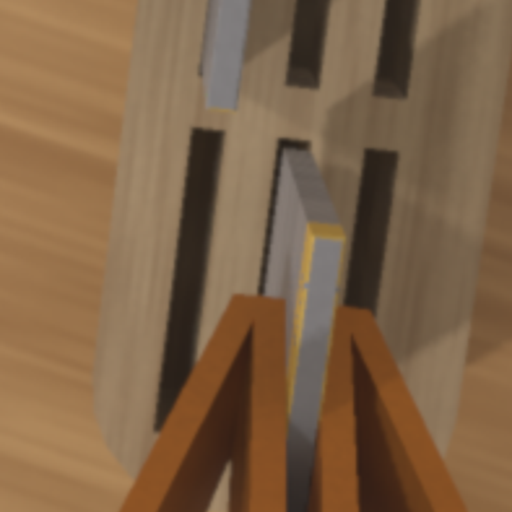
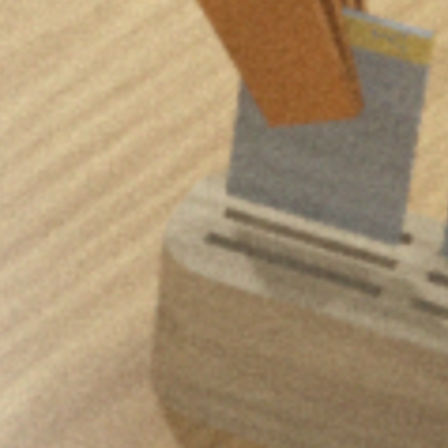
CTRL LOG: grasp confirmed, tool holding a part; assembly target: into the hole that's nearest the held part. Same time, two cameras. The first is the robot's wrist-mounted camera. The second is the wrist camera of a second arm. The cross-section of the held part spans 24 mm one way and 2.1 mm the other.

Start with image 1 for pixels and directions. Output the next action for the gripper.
It's lined up and straight, so push it straight in.
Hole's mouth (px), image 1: (274, 294)
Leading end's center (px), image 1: (276, 304)
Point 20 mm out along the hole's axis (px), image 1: (287, 360)
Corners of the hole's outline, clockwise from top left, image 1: (277, 136), (312, 141), (271, 447), (237, 443)
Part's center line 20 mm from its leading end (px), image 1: (291, 373)
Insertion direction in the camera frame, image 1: [0.10, -0.16, 0.98]
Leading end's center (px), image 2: (312, 217)
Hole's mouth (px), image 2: (309, 238)
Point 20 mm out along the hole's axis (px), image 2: (327, 112)
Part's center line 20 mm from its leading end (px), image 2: (330, 90)
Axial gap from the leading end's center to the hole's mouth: 3.5 mm
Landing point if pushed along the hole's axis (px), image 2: (309, 238)
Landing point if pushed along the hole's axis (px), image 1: (274, 293)
